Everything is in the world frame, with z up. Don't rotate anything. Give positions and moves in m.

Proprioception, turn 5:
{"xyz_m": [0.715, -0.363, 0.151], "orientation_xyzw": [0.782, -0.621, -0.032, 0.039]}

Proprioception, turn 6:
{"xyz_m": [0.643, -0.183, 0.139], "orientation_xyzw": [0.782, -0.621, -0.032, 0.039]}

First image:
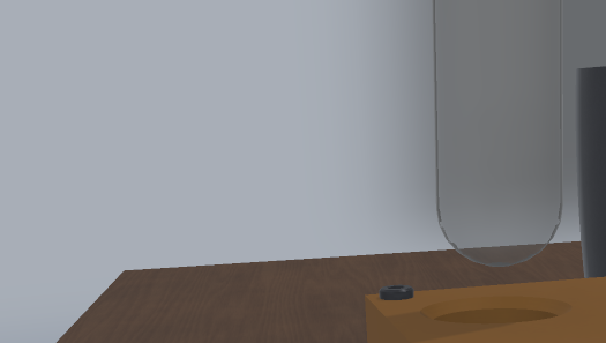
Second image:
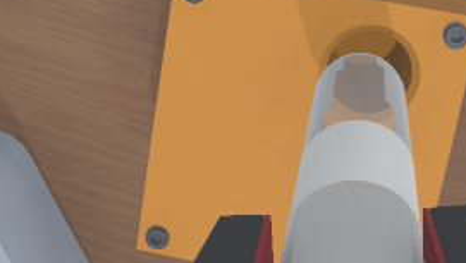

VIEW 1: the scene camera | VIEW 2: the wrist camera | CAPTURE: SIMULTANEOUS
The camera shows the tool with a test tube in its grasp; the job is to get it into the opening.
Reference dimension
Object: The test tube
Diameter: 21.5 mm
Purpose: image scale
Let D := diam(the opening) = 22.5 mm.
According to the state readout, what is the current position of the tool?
[0.643, -0.183, 0.139]
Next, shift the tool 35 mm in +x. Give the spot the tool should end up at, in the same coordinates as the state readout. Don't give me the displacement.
[0.678, -0.183, 0.139]
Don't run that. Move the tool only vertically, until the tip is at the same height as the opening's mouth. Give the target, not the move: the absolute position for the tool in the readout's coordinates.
[0.643, -0.183, 0.130]
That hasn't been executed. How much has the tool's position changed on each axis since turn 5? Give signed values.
[-0.072, 0.180, -0.012]
